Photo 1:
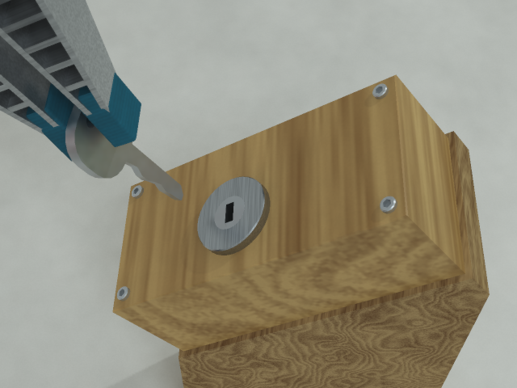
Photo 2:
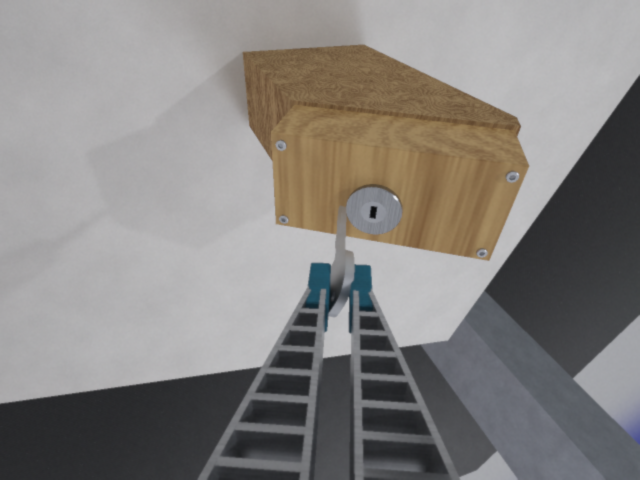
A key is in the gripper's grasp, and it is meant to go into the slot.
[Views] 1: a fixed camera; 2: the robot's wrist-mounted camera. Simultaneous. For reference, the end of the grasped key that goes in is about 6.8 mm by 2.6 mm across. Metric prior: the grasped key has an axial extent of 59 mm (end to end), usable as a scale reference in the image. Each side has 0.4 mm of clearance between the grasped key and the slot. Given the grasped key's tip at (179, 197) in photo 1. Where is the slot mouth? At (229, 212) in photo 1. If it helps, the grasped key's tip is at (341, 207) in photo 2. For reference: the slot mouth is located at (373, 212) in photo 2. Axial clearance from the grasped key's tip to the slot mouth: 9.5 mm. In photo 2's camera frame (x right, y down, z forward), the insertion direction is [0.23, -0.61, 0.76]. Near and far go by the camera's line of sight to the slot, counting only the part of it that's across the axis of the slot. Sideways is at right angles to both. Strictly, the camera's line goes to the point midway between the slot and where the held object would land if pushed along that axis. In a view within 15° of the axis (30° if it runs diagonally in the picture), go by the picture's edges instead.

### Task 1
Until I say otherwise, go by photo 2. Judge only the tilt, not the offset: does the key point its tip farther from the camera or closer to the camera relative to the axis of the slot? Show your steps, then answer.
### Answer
If it were straight, the key would be seen about 35° from end-on
It's seen about 41° from end-on
Its back end leans 41 - 35 = 6° farther from the camera, so its tip points closer to the camera
Answer: closer
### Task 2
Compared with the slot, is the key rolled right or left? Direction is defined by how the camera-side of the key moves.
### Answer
right
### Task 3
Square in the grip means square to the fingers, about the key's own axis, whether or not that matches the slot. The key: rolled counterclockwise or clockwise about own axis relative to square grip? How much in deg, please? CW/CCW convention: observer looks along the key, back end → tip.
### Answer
clockwise, 19 degrees
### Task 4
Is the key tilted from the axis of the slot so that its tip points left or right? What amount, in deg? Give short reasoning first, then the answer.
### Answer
Tip at (341, 207)
50 mm back along its center line: (337, 290)
If it were straight, that would be at (317, 277)
The difference has a component of 23.3 px right
At about 2.57 px/mm, that's 23.3 / 2.57 = 9.1 mm
Its back end leans asin(9.1 / 50) = 10° that way, so its tip points left
Answer: left, 10 degrees
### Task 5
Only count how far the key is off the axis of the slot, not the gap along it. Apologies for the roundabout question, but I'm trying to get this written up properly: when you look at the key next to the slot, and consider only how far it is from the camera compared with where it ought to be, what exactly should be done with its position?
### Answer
Move it farther from the camera
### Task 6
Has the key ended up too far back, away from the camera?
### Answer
No
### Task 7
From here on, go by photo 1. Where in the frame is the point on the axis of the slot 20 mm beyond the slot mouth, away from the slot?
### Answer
(192, 184)
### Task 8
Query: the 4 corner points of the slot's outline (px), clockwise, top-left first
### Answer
(226, 204), (234, 201), (232, 220), (224, 223)
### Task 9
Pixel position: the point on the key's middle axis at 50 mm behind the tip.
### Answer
(93, 127)
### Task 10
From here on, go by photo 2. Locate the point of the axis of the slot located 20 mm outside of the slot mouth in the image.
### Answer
(367, 235)
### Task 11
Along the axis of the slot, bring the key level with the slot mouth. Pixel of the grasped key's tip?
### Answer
(345, 197)
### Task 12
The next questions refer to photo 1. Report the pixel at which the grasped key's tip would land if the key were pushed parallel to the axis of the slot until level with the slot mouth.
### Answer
(196, 210)
